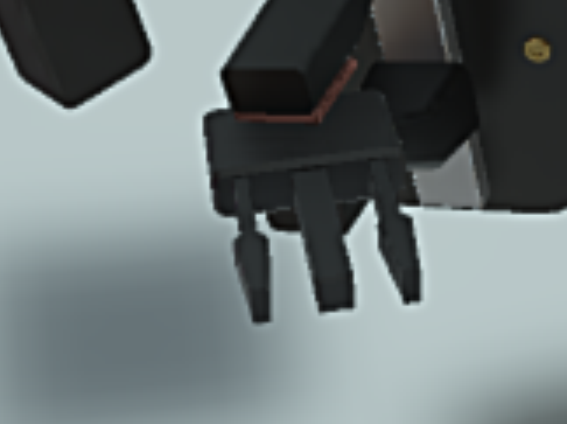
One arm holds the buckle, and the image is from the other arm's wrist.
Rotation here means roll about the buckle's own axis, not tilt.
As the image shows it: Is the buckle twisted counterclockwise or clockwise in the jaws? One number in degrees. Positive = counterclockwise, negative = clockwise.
-10
